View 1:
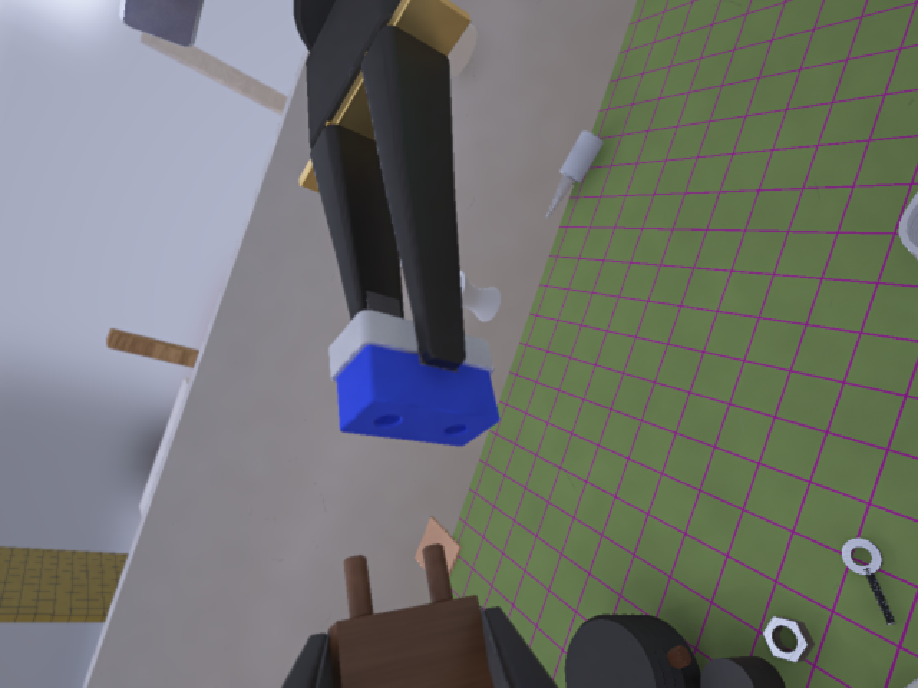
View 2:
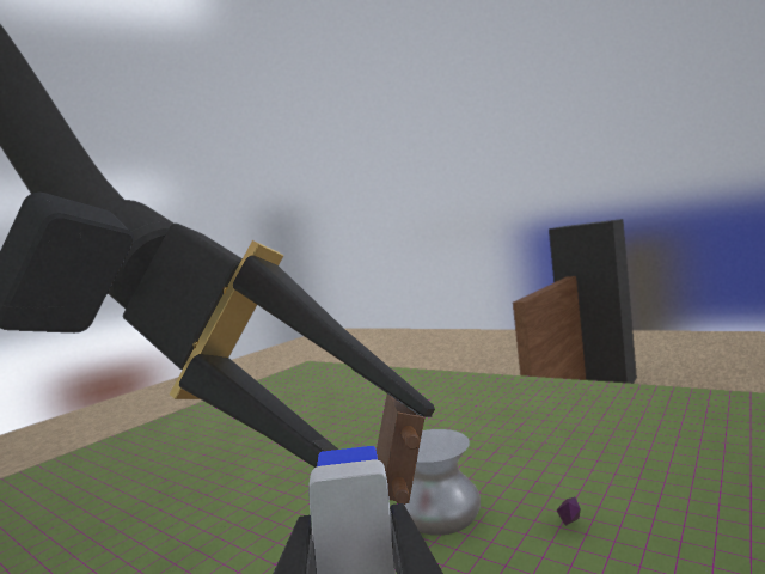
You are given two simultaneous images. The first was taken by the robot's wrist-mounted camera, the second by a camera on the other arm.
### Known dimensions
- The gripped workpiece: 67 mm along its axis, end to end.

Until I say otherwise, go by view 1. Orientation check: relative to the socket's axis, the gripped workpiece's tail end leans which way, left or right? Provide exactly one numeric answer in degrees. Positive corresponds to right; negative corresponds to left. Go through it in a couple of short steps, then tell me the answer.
Tip at [394, 551]
30 mm back along its center line: [413, 678]
If it were straight, that would be at [408, 679]
The difference has a component of 5.7 px right
At about 4.19 px/mm, that's 5.7 / 4.19 = 1.4 mm
Its tail end leans asin(1.4 / 30) = 3° that way, so its tip points left
Answer: 3
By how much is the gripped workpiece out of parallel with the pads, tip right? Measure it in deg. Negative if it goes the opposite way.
-4
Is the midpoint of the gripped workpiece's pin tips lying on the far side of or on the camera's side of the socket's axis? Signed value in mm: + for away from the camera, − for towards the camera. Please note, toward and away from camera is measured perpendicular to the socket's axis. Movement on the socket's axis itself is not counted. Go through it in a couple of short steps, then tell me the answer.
View 1: tip at [394, 551], socket at [423, 426]
View 2: tip at [407, 470], socket at [352, 508]
Let g be the gap along the axis, d the offset away from view 1's camera, and s the offset to the right in view 1
s ≈ -11.7 mm
In view 1 it looks 31.7 mm out along the axis: 0.91 g + 0.41 d + 0.02 s = 31.7
In view 2 it looks 22.0 mm across the axis (right is positive): 0.86 d - 0.52 s = 22.0
Solving: g = 26.8 mm, d = 18.5 mm
Answer: 18.5
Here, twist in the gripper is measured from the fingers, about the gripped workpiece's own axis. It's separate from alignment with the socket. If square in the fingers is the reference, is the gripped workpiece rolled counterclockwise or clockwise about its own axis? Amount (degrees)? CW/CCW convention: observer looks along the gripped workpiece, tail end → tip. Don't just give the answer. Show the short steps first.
Across its tip, its midline runs from [343, 559] to [442, 544]
Square in the fingers, that would run from [343, 562] to [444, 541]
So it's rolled about 17° clockwise
Answer: clockwise, 17 degrees
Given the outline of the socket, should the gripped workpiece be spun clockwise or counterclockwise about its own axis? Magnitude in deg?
clockwise, 16 degrees
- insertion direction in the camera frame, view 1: [-0.17, -0.83, 0.53]
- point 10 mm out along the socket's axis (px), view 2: [351, 494]
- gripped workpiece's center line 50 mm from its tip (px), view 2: [395, 434]
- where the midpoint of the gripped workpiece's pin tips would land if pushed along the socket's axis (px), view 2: [418, 502]
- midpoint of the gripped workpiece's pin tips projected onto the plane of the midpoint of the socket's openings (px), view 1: [384, 458]
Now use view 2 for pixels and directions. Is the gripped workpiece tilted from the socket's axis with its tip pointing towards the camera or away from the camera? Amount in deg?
towards, 3 degrees
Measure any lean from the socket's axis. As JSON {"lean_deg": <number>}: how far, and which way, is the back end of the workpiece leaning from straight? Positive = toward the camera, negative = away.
{"lean_deg": -3}
